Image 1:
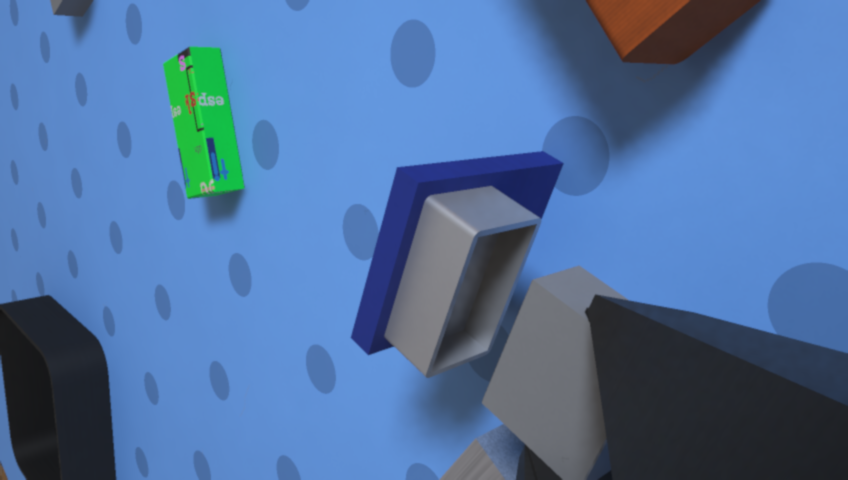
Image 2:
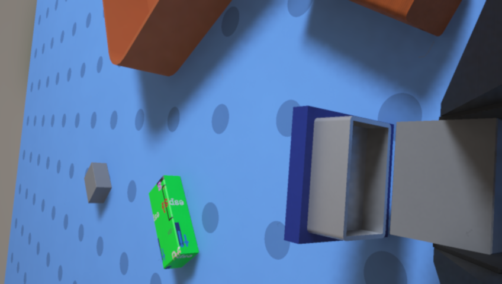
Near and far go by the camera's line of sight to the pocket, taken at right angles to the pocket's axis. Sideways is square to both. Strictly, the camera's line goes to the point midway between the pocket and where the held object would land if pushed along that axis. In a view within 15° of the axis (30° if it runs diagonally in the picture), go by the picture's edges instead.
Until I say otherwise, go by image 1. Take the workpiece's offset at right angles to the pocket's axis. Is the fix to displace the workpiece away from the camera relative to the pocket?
Yes
